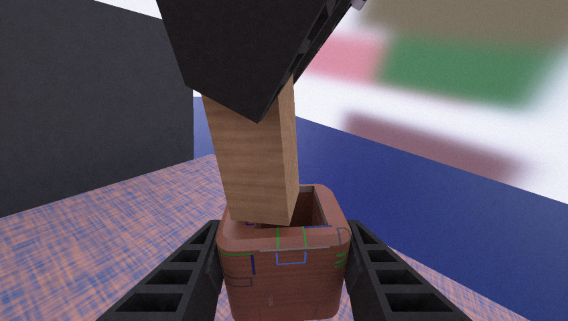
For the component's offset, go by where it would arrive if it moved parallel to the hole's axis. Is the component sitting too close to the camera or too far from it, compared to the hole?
Too close
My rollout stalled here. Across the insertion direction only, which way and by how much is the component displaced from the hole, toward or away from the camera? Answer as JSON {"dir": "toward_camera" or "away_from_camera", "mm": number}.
{"dir": "toward_camera", "mm": 3}
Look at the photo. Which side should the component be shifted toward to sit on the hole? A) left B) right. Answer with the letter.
B
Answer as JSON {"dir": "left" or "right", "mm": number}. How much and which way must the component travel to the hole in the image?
{"dir": "right", "mm": 7}
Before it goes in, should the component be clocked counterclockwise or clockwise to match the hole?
counterclockwise
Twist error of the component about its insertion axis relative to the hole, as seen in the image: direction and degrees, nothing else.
clockwise 16.5°
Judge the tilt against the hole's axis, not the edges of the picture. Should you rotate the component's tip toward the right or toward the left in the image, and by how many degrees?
Toward the left, 3.6°
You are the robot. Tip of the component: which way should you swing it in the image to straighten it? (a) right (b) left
b
